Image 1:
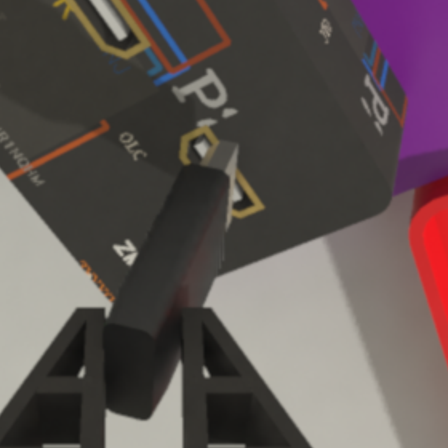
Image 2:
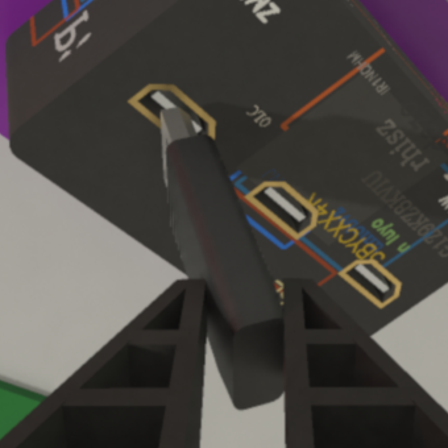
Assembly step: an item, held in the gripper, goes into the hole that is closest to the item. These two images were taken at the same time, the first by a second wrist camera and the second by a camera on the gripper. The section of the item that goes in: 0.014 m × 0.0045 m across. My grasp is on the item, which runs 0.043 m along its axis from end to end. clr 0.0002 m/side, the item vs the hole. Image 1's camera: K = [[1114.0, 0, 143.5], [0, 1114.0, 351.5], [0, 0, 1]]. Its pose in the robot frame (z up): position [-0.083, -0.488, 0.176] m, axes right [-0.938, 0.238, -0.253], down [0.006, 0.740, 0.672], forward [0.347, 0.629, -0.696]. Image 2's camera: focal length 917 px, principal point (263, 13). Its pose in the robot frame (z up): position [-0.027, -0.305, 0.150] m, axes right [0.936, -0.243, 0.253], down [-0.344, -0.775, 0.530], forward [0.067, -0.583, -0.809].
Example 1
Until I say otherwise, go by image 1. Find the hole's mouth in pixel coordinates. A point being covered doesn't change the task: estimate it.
(217, 175)
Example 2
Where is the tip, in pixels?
(220, 179)
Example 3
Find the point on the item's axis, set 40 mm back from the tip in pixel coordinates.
(134, 359)
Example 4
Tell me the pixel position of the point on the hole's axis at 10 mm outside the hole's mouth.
(203, 214)
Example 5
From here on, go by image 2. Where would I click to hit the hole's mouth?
(178, 116)
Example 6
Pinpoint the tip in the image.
(176, 141)
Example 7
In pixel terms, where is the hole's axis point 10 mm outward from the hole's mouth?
(189, 157)
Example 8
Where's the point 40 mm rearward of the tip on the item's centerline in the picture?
(253, 348)
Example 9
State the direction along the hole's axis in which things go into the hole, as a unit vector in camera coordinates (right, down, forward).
[-0.25, -0.53, 0.81]
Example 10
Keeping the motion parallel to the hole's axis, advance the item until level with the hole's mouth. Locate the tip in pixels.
(172, 126)
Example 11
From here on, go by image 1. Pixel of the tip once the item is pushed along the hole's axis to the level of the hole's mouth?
(225, 165)
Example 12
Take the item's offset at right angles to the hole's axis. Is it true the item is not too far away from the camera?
Yes
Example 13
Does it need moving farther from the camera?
Yes.
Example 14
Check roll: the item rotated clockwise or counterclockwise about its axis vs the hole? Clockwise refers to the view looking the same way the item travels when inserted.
Clockwise
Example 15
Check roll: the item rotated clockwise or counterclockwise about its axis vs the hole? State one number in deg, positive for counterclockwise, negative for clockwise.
-37
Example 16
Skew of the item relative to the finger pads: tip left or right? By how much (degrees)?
Right, 18 degrees
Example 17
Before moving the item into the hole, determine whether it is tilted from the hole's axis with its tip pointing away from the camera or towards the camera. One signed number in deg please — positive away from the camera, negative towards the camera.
-1
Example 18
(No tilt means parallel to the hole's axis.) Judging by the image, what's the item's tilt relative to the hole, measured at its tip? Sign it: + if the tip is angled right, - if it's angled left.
3°
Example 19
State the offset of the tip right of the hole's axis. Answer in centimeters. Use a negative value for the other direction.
0.06
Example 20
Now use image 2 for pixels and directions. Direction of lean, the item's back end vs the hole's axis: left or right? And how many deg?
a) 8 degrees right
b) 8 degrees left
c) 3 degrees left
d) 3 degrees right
d
